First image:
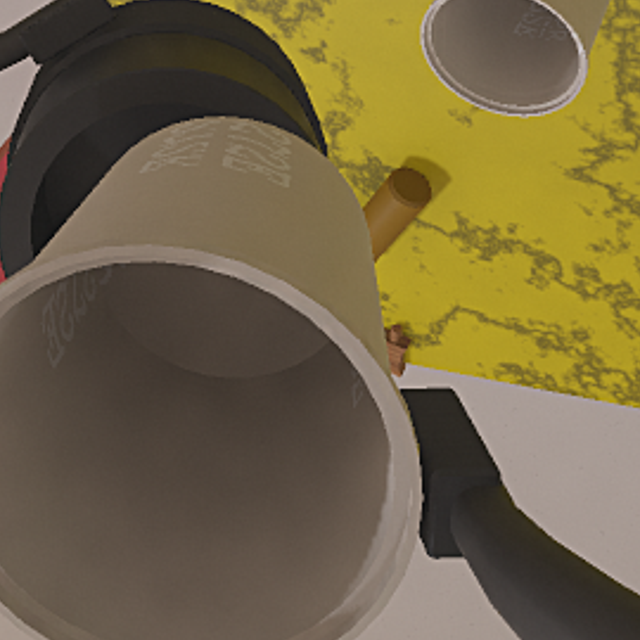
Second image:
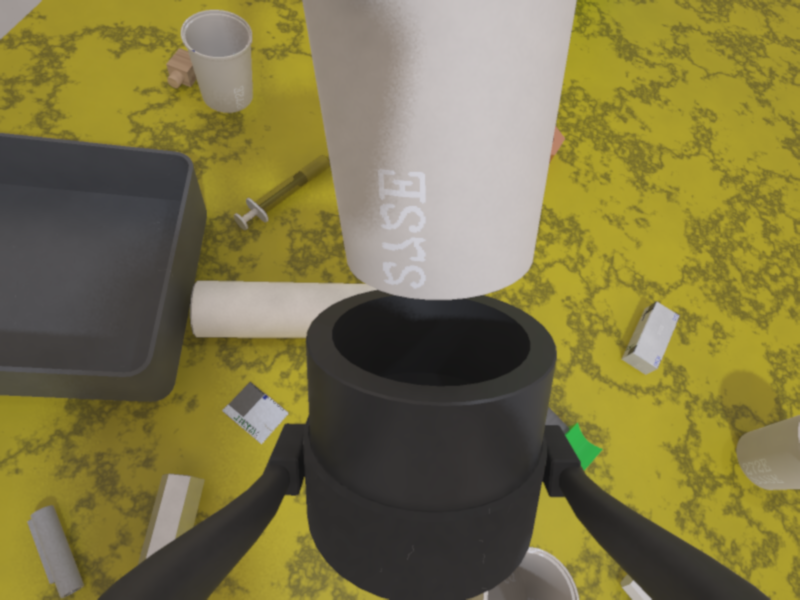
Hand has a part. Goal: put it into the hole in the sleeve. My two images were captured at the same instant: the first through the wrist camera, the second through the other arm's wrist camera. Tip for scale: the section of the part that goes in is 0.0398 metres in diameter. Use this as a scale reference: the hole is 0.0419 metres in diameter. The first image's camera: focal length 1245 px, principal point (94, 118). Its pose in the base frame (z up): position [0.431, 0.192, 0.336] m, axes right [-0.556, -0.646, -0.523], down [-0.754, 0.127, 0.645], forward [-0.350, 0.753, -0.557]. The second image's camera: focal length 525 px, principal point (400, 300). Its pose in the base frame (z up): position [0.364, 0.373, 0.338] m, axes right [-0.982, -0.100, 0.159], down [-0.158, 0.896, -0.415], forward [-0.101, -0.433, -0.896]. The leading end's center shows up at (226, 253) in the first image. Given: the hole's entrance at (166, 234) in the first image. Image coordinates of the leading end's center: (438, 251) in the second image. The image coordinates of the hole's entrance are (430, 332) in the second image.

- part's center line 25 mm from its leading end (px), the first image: (203, 332)
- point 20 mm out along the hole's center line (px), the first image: (167, 288)
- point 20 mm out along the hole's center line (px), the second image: (436, 242)
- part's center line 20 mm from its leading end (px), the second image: (438, 160)
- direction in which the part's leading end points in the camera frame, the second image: [0.04, 0.85, 0.52]
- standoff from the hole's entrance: 15.1 mm
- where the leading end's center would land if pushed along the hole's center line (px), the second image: (434, 314)
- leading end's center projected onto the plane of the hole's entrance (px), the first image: (221, 214)
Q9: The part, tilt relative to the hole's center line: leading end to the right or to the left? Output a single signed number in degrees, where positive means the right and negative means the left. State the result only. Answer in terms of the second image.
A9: 4
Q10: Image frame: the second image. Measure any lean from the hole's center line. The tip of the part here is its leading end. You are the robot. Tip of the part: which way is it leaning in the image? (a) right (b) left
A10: a
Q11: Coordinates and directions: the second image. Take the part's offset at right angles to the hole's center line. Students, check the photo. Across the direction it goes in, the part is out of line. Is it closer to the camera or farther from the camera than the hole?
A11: Farther
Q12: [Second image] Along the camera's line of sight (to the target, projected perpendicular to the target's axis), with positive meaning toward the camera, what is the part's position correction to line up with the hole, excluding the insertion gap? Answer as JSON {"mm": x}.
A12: {"mm": 8.9}
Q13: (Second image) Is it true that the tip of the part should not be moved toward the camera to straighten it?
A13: No
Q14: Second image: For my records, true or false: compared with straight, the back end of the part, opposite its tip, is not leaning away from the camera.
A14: True
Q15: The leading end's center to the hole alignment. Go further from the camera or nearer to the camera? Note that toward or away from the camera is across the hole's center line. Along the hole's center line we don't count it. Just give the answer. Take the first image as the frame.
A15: further
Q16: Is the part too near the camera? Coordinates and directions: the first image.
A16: Yes
